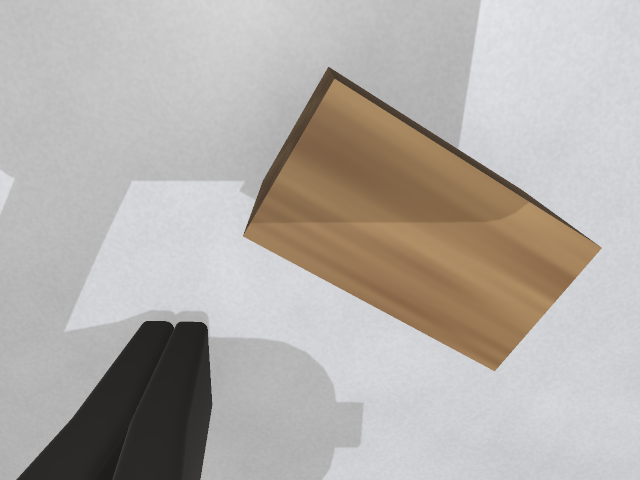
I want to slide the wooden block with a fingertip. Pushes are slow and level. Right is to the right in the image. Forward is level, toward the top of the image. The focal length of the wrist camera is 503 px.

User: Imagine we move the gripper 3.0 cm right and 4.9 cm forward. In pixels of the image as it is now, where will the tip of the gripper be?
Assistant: [340, 98]

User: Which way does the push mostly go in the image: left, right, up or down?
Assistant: up

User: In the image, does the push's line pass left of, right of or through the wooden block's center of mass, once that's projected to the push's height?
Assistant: Left of it

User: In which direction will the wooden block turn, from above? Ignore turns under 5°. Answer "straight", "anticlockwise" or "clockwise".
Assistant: clockwise
